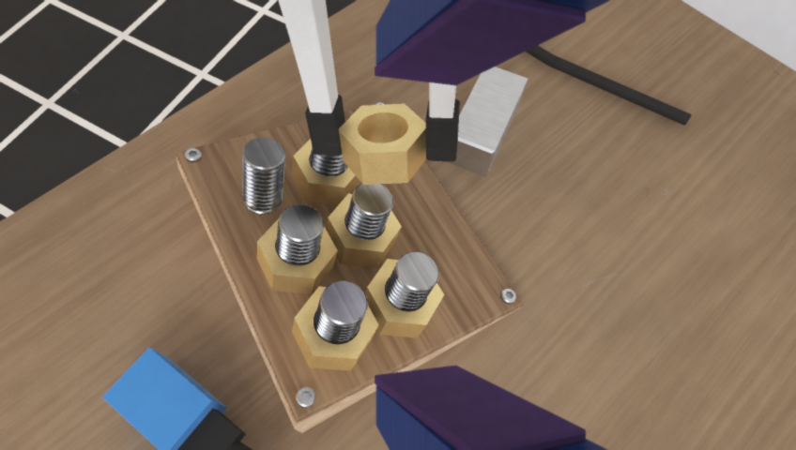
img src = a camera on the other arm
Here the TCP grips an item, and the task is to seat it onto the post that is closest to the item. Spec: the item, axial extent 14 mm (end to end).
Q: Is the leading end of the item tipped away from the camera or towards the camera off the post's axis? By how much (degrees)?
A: Towards, 6°

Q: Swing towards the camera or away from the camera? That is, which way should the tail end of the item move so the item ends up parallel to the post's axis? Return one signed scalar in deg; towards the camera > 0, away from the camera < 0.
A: 6

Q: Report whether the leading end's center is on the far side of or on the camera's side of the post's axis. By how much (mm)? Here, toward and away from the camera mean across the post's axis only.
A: Far side, 3.8 mm

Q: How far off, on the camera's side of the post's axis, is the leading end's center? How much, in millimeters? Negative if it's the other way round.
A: -3.8

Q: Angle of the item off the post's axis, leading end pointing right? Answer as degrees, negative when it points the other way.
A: 17

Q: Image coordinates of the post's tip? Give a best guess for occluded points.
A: (373, 197)

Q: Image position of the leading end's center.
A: (385, 159)

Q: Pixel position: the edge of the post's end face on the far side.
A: (378, 183)

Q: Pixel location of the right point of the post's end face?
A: (391, 203)

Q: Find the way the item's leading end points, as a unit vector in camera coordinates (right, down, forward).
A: [0.04, 0.68, 0.73]

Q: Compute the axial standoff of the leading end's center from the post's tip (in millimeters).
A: 18.1 mm

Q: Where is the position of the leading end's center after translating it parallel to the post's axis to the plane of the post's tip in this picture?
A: (375, 189)

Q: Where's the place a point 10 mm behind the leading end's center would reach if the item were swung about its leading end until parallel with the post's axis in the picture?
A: (391, 140)
